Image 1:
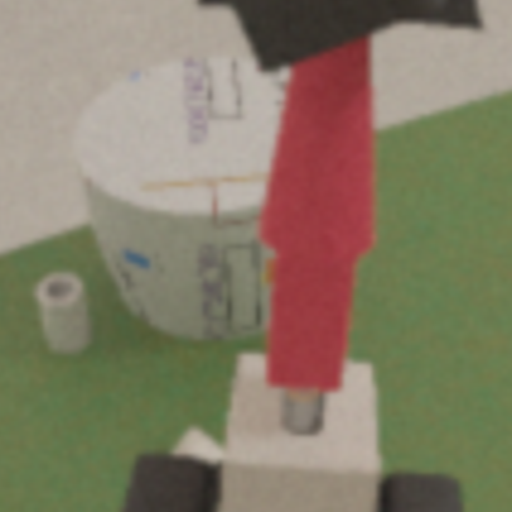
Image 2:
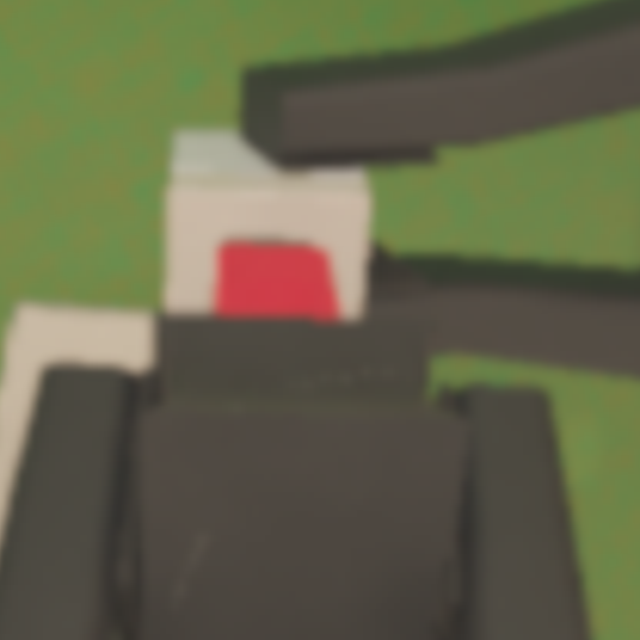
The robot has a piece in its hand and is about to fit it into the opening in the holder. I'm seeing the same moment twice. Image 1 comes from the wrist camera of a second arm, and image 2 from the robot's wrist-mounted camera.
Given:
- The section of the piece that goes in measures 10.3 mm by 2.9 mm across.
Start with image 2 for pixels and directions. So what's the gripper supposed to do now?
It's lined up and straight, so push it straight in.
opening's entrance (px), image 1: (303,406)
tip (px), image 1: (300,406)
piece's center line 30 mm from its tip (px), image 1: (326,128)
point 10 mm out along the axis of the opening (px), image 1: (311,320)
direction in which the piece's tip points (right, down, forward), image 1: [-0.09, 0.88, 0.46]
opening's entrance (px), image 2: (267,255)
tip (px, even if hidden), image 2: (270,259)
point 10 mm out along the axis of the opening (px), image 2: (269,289)
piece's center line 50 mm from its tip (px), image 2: (291,479)
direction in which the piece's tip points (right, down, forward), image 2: [-0.08, -0.36, 0.93]
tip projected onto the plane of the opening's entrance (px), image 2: (270,258)
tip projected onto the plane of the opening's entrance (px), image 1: (300,407)
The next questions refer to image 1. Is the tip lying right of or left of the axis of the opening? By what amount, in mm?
left, 0.3 mm
